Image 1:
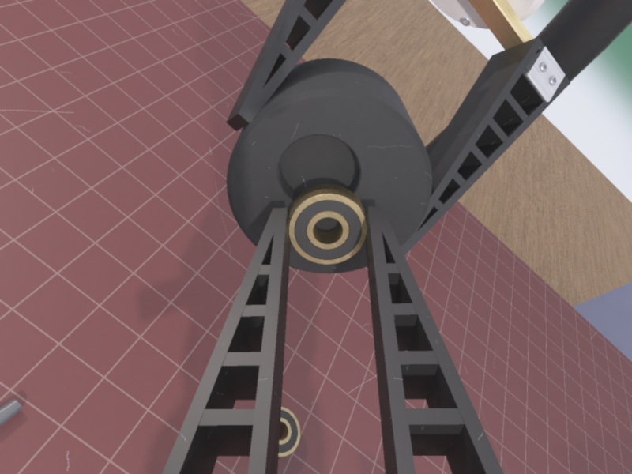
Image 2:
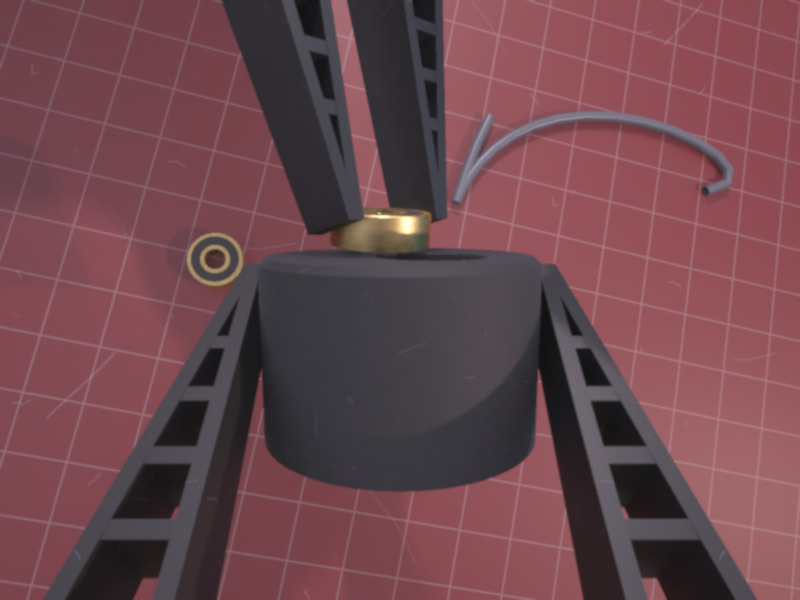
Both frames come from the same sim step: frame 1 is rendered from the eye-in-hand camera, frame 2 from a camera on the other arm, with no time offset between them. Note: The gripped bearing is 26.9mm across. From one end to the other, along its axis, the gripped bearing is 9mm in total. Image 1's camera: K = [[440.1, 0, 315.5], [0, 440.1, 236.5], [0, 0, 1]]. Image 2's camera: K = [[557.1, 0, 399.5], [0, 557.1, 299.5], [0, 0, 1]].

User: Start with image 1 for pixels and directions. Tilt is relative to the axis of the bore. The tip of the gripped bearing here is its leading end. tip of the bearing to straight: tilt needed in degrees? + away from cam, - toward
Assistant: -5°
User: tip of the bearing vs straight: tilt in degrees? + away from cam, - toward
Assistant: +5°
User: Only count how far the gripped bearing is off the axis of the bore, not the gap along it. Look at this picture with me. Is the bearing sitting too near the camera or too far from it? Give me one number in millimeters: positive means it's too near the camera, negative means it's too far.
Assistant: -16.2 mm
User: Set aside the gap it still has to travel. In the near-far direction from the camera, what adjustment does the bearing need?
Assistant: Move it nearer the camera.
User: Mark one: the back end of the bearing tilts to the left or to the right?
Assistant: right
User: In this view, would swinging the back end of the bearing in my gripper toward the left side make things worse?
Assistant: No
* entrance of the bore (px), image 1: (319, 174)
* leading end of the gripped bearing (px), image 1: (326, 219)
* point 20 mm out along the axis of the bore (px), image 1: (318, 203)
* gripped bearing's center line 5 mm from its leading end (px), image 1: (327, 225)
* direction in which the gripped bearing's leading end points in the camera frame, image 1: [-0.02, -0.47, 0.88]
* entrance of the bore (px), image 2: (430, 256)
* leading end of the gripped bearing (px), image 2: (379, 244)
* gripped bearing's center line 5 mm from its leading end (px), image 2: (380, 226)
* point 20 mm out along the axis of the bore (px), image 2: (431, 175)
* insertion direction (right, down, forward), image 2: [0.00, 0.99, 0.15]
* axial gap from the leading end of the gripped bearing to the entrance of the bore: 2.4 mm
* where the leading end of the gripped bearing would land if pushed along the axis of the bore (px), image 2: (379, 253)
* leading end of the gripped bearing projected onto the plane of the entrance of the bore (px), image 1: (326, 216)
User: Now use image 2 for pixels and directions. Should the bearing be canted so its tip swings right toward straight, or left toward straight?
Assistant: Right
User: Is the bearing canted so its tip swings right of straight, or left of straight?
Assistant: Left
